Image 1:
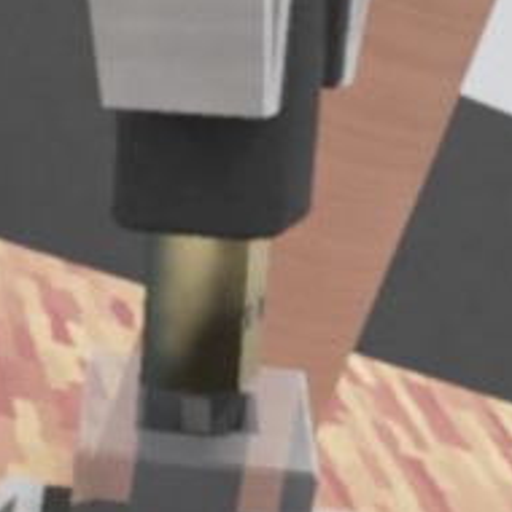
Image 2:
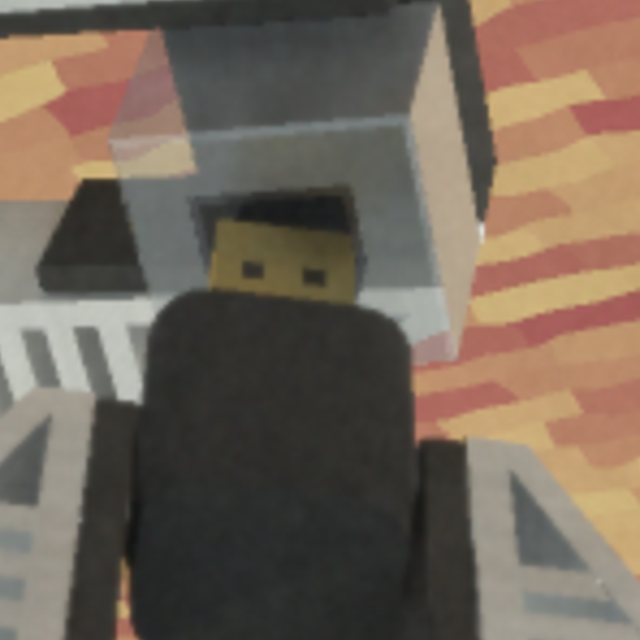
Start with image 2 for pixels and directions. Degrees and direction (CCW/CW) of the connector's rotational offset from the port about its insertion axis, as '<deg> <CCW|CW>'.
18 CW
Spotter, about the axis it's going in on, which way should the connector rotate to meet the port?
Counterclockwise
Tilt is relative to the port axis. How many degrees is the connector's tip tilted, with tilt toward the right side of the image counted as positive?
-7°
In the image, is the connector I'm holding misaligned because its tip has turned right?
No
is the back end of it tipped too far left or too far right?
right
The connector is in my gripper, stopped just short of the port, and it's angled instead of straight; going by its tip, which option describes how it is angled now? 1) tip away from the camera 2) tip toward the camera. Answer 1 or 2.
1
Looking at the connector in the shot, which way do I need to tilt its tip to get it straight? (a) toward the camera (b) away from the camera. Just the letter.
a
